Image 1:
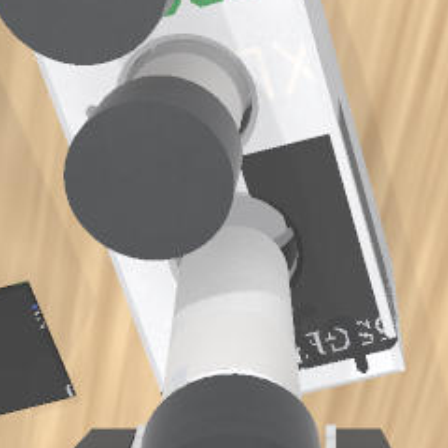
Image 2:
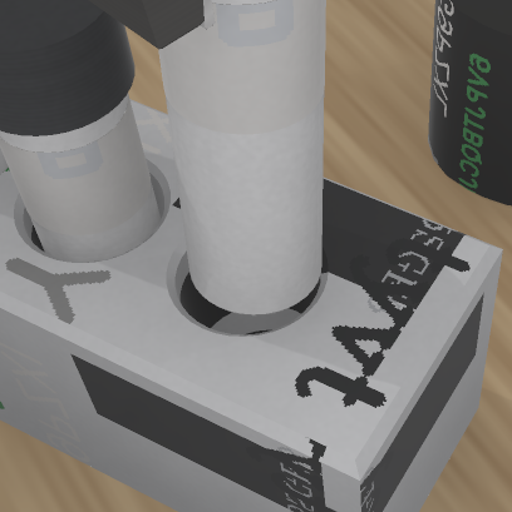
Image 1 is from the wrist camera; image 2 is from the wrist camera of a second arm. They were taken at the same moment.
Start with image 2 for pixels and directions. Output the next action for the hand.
Swing the held sample tube's rear end 4° to the left and 3° nearer to the camera, pivoting on its tip. Shift the held sample tube 1 mm to the left and 2 mm further from the camera. Then guide it straight in.
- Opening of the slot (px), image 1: (235, 254)
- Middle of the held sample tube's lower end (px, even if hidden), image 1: (233, 272)
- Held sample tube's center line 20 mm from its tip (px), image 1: (232, 350)
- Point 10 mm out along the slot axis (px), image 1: (228, 289)
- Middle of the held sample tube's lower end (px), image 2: (256, 271)
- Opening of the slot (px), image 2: (247, 271)
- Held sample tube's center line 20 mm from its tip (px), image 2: (247, 117)
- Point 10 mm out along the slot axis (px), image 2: (236, 206)
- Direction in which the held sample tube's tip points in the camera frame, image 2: [-0.07, 0.60, 0.80]
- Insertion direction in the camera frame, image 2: [-0.02, 0.55, 0.84]
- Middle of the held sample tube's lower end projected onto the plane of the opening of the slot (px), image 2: (257, 280)
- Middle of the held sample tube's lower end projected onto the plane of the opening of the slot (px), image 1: (234, 267)

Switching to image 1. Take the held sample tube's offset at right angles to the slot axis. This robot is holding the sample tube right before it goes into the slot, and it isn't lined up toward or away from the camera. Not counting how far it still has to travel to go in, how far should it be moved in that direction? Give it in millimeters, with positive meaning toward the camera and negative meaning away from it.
+2 mm

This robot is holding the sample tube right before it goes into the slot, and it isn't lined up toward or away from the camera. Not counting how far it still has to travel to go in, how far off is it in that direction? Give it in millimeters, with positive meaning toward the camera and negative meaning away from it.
-2 mm
